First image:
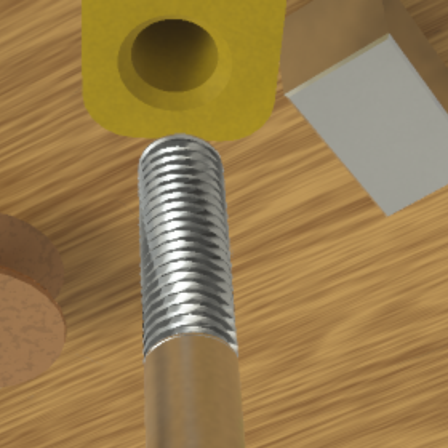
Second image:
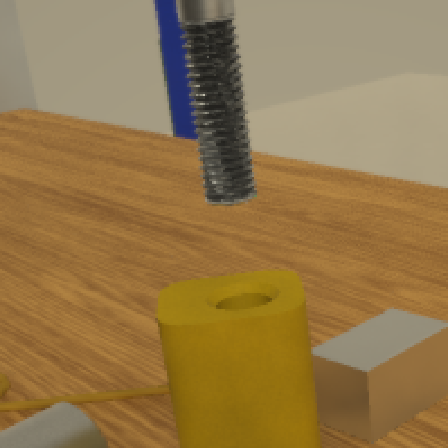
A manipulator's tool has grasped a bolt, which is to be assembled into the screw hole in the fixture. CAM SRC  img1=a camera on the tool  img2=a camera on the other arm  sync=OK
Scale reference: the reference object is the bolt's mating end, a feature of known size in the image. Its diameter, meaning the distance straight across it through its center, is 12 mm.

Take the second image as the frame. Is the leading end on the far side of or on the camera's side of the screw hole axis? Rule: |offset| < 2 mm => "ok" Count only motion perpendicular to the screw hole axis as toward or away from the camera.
ok

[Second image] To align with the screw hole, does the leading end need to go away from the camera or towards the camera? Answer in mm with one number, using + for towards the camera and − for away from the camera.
0.0

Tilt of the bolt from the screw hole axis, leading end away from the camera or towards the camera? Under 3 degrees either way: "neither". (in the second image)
neither
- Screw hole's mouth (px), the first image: (175, 64)
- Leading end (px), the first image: (180, 165)
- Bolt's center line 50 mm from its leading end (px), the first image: (195, 442)
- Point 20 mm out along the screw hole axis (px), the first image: (179, 150)
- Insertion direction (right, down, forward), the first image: [-0.12, -0.78, 0.61]
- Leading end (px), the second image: (231, 199)
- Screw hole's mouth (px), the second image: (242, 295)
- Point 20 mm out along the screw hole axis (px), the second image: (231, 211)
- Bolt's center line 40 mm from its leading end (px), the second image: (205, 6)
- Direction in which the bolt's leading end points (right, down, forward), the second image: [0.09, 0.90, 0.43]
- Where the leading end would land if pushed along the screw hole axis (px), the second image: (244, 295)
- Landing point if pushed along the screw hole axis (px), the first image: (175, 66)

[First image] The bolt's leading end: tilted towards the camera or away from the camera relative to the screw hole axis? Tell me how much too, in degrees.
0 degrees
